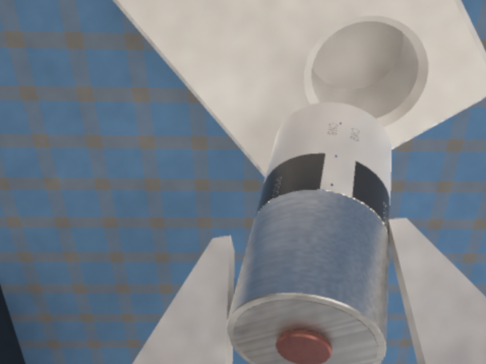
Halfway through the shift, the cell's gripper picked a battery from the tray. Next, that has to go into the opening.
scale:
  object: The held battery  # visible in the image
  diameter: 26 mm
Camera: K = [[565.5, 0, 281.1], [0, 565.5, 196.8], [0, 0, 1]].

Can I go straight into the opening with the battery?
No. Swing the battery's back end 12 degrees to the right and 4 degrees toward the viewer, pivoting on its tip. Move the battery 11.7 mm to the right and 4.6 mm toward the viewer. Then guide it straight in.
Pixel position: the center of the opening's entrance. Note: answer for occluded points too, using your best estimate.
(365, 77)
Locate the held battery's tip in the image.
(332, 149)
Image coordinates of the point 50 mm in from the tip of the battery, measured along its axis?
(304, 344)
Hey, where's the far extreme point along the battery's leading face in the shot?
(346, 191)
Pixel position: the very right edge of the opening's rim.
(419, 61)
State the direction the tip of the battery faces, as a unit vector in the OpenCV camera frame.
[0.16, -0.69, 0.71]
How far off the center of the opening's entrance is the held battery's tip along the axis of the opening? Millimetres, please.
20.6 mm
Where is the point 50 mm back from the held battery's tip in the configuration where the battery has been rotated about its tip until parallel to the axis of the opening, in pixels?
(366, 323)
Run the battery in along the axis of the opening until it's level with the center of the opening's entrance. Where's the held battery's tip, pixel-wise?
(324, 106)
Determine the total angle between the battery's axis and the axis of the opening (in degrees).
13 degrees
